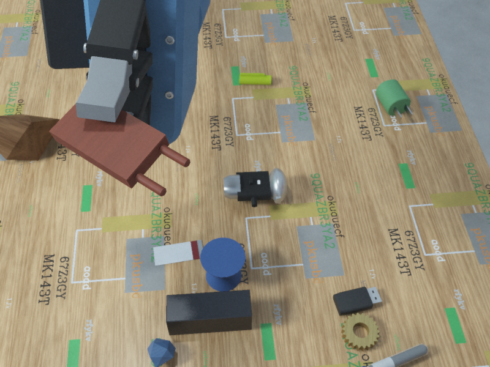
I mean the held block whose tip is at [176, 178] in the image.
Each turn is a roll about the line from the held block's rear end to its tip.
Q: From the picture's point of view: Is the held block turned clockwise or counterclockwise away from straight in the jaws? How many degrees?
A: Counterclockwise, 24°
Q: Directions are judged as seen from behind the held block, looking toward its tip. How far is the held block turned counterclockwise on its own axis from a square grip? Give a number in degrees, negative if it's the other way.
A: -24
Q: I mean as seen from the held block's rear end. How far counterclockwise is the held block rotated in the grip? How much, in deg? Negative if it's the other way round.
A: -24
